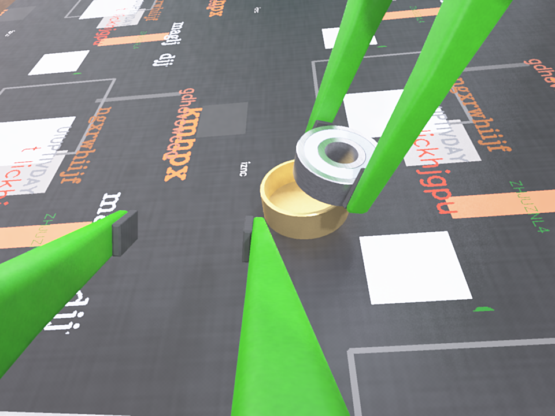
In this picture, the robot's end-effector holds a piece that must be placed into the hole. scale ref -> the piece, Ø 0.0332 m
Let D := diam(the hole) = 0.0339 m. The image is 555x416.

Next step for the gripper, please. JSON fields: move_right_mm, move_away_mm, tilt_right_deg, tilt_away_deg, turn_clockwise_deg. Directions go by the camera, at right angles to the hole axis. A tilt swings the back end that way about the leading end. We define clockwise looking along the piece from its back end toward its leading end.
{"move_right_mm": -12.6, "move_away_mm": 8.9, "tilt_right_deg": -11, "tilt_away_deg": 3, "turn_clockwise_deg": 0}
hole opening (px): (304, 184)
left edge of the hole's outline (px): (264, 186)
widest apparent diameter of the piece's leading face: 87 px
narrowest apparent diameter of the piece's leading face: 56 px
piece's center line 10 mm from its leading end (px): (340, 155)
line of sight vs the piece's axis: 49 degrees
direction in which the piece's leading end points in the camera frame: [-0.10, 0.69, 0.72]
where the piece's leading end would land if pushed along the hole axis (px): (336, 197)
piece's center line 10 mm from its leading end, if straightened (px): (335, 154)
